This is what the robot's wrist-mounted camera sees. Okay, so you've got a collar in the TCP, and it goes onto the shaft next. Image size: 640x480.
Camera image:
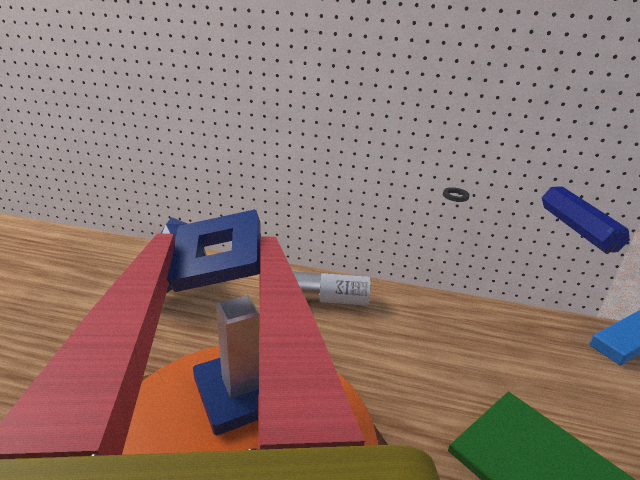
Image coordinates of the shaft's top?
(237, 307)
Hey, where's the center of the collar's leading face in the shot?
(219, 254)
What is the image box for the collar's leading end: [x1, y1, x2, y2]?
[172, 220, 261, 293]
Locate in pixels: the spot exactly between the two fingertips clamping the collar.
(218, 246)
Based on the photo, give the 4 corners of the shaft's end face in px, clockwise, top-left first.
(219, 302), (246, 295), (256, 311), (227, 319)
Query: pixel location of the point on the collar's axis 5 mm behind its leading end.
(216, 245)
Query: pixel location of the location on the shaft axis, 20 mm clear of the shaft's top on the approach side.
(235, 267)
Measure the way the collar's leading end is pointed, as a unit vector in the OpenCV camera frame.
[0.18, 0.76, 0.63]
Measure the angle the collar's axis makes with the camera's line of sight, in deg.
53
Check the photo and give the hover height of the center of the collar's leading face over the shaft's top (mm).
13.7
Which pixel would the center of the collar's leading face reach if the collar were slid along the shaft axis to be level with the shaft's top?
(221, 279)
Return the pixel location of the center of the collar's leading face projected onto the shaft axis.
(236, 280)
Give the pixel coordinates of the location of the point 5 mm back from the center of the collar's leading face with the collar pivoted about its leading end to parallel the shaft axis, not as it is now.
(219, 244)
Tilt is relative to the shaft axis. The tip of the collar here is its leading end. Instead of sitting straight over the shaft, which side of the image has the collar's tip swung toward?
Right
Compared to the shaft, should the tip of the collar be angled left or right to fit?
Left.
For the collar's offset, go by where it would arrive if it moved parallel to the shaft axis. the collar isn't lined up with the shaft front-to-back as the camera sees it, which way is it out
back, away from the camera
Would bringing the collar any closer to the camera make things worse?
No
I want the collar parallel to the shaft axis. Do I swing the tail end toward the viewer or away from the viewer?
Away
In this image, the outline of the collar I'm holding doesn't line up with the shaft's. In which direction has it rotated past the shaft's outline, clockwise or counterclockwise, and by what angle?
Clockwise, 21°.
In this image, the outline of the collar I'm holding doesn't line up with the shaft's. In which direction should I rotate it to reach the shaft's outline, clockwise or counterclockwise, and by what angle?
Counterclockwise, 21°.
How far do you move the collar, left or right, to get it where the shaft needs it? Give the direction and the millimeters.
6.1 mm right
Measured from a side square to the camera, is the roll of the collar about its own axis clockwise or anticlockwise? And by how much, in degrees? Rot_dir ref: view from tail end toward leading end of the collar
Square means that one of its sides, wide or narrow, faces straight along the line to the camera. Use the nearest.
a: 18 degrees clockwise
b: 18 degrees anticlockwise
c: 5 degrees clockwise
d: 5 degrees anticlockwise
a
